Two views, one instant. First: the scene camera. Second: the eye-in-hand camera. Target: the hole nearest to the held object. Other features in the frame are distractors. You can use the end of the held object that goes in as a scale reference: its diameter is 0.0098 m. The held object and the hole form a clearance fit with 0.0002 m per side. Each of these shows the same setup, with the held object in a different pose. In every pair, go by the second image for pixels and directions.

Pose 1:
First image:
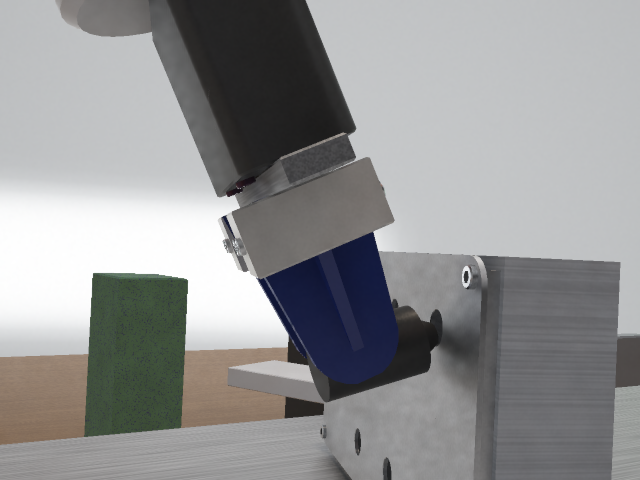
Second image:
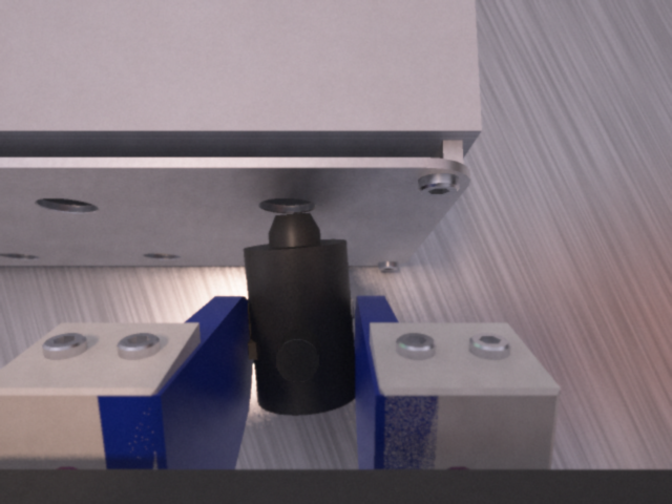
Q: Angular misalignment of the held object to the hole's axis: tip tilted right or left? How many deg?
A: left, 6°
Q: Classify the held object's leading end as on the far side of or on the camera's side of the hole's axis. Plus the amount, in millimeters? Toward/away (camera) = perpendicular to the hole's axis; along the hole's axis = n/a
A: far side, 2 mm
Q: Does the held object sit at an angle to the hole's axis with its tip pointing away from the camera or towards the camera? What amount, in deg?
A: towards, 15°
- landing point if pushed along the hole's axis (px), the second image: (292, 208)
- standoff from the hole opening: 1 mm

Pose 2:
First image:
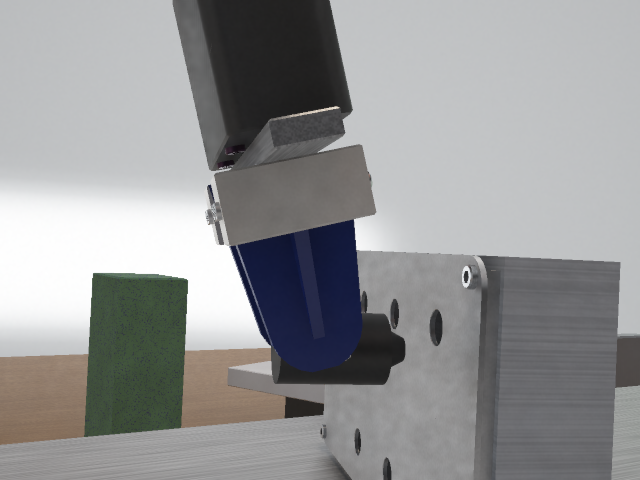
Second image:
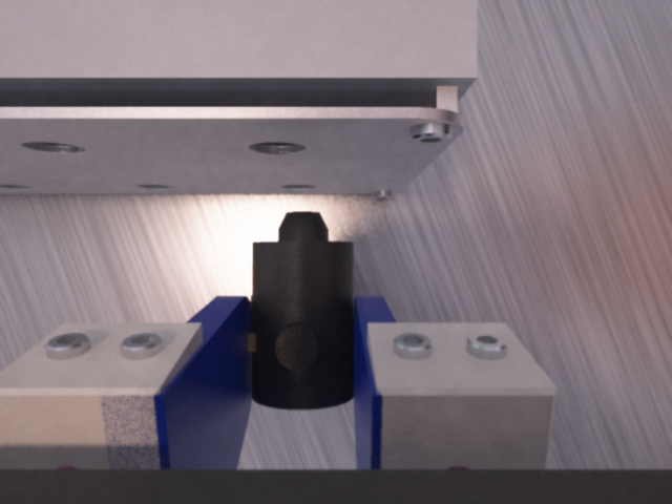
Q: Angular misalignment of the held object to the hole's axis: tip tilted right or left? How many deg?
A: 0°
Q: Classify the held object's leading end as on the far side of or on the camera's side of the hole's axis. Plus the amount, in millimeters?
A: far side, 5 mm
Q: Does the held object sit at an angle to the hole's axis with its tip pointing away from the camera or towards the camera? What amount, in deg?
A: 0°
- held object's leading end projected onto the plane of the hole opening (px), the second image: (303, 154)
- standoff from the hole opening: 11 mm
